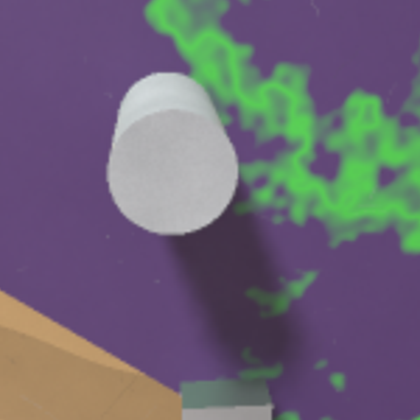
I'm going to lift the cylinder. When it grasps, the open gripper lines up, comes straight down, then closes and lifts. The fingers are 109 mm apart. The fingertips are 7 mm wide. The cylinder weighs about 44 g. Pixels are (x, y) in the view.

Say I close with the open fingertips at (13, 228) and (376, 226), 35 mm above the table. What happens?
The fingers miss it, and close on air.
